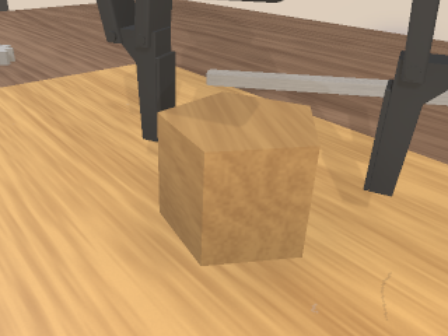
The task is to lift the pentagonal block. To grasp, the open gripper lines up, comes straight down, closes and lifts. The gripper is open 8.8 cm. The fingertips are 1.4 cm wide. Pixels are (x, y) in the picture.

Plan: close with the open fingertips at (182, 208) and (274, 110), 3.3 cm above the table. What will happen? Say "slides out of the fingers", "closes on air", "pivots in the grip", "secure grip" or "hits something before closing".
secure grip
